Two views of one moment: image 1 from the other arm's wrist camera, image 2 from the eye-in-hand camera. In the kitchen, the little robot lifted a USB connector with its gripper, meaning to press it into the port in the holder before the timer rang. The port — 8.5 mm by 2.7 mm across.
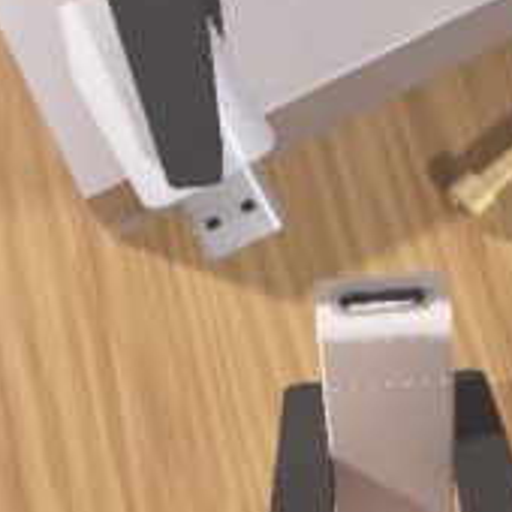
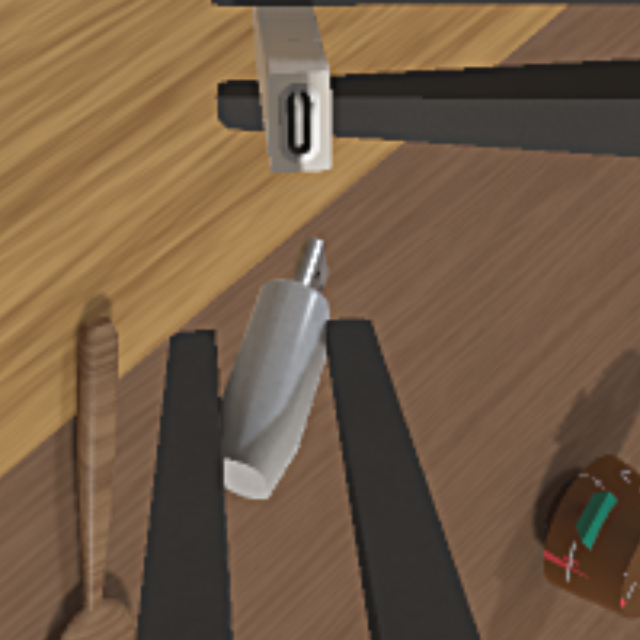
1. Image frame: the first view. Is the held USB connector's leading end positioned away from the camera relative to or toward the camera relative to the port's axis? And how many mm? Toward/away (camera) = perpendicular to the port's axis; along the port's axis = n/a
Toward, 0.4 mm
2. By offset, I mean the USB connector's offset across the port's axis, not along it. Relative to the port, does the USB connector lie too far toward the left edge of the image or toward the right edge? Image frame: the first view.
It lies too far toward the left edge.
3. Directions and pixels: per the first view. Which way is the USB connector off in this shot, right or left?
It's off to the left.
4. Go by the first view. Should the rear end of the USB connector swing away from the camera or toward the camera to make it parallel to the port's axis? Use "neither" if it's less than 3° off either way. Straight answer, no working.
Toward
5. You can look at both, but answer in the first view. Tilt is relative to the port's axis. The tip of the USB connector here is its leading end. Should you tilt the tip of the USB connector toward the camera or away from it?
away
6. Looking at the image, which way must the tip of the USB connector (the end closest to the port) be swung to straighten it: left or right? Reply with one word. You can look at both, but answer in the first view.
left
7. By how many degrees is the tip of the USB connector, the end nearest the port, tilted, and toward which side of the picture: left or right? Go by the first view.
23° to the right
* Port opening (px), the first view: [382, 298]
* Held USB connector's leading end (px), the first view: [249, 242]
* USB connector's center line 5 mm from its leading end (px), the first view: [223, 195]
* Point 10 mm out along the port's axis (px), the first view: [377, 217]
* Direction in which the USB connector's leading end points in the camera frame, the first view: [0.46, 0.87, 0.18]
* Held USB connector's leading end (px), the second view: [316, 255]
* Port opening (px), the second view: [299, 123]
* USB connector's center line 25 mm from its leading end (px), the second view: [246, 464]
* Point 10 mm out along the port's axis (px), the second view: [308, 169]
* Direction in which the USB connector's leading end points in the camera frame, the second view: [0.32, -0.76, 0.57]
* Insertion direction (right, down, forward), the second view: [-0.04, -0.45, 0.89]
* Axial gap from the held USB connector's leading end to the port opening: 9.0 mm
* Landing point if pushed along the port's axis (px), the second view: [308, 210]
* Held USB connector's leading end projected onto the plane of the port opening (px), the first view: [259, 314]
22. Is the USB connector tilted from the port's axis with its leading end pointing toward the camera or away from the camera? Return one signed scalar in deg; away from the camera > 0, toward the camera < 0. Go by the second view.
-22
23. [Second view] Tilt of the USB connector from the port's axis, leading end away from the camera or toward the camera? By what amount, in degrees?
Toward, 22°
